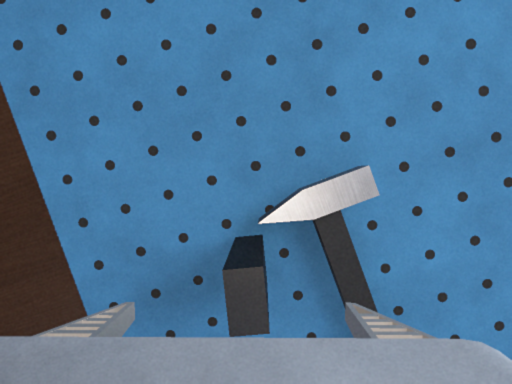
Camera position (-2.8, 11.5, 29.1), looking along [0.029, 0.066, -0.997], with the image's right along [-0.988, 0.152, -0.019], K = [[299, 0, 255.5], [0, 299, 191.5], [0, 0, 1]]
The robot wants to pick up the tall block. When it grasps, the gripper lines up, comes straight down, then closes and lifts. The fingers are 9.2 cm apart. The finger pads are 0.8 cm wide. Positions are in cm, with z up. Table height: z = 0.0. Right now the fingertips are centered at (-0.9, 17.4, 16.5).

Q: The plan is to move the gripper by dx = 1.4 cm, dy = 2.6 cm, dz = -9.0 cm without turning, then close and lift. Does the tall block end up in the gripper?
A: Yes.

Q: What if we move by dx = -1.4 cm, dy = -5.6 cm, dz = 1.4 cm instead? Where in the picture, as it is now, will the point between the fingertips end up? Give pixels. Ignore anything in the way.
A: (248, 179)
